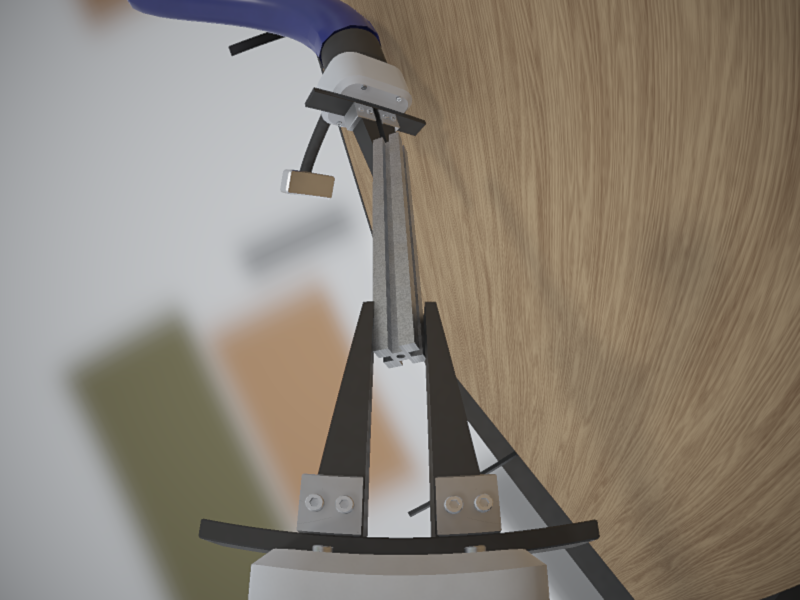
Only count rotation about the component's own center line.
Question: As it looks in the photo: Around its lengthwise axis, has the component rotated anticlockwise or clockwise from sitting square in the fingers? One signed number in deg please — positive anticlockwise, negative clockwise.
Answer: 20
